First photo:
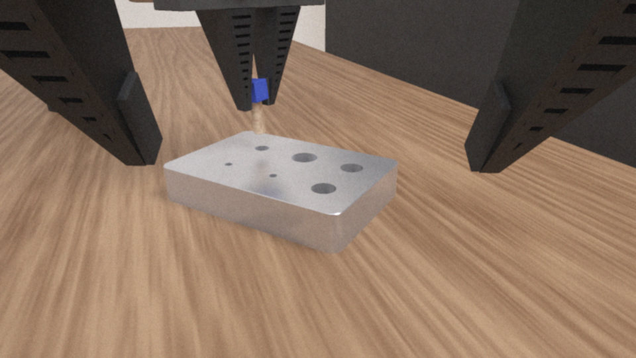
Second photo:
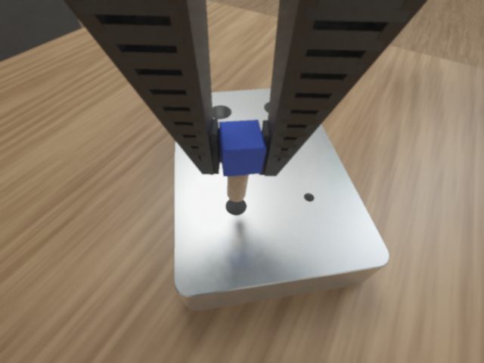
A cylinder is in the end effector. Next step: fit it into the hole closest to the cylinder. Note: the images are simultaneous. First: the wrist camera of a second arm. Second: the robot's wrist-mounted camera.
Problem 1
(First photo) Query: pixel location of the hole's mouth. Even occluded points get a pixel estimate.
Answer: [262, 148]
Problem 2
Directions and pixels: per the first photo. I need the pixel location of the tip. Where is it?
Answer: [260, 132]
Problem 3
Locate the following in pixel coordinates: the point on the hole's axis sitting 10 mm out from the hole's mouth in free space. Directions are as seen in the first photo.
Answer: [261, 133]
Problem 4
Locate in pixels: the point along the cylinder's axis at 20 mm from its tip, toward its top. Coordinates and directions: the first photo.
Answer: [255, 101]
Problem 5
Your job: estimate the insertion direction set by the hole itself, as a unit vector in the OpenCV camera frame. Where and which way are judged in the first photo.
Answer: [0.00, 0.91, 0.41]
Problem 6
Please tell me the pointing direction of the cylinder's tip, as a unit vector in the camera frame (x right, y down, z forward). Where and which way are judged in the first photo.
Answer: [0.09, 0.92, 0.39]
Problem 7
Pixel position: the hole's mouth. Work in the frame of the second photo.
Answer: [236, 206]
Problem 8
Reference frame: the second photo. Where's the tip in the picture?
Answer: [236, 194]
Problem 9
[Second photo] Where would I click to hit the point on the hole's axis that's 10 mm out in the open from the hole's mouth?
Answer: [236, 192]
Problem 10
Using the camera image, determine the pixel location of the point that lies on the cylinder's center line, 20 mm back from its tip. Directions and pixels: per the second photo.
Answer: [239, 162]
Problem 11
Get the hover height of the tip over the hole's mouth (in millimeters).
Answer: 10
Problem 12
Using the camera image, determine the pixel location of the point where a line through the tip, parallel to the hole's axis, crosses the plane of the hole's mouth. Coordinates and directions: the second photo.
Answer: [236, 208]
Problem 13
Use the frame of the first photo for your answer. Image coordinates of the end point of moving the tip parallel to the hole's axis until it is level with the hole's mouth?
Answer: [260, 147]
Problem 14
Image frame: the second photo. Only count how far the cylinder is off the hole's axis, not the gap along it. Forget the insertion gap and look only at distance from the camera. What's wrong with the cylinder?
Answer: Too close to the camera.
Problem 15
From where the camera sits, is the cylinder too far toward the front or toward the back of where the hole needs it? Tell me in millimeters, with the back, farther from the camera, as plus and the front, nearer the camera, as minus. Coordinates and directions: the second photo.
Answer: -1 mm
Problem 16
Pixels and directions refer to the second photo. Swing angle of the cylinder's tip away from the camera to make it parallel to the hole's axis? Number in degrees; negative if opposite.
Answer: -5
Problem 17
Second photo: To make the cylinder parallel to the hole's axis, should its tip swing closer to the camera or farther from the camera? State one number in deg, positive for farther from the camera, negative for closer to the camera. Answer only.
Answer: -5
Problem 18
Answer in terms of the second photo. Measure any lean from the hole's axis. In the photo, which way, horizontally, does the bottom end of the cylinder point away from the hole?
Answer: Left
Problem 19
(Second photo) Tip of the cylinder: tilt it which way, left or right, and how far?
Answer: 3° to the right
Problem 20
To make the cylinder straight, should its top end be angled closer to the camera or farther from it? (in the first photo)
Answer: It should be angled closer to the camera.
